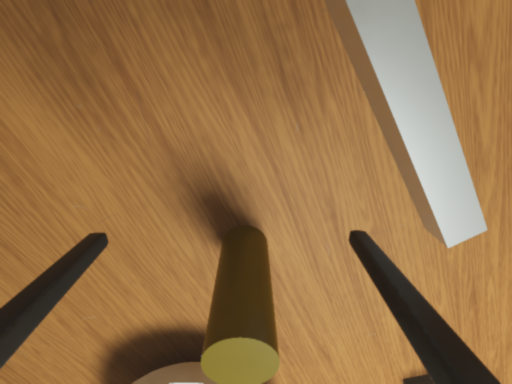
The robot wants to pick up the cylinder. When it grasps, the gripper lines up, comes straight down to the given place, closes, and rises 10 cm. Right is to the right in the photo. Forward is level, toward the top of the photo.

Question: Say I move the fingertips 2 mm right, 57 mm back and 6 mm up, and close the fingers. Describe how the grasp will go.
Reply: It's held firmly, and lifts cleanly.

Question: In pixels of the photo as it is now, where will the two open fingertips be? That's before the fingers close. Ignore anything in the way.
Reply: (132, 337) and (341, 333)

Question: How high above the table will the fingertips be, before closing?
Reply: 83 mm

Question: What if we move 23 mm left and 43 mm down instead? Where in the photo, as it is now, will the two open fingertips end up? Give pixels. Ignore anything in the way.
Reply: (106, 197) and (285, 196)

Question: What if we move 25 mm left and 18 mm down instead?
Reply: (75, 218) and (287, 217)

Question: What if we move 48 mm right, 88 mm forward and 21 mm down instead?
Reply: (208, 12) and (487, 14)

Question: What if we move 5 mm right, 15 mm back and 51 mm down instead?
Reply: (162, 211) and (325, 210)

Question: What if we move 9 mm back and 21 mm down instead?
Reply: (132, 229) and (332, 228)

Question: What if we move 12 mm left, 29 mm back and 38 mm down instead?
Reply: (132, 242) and (302, 240)

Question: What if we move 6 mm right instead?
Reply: (120, 238) and (361, 236)
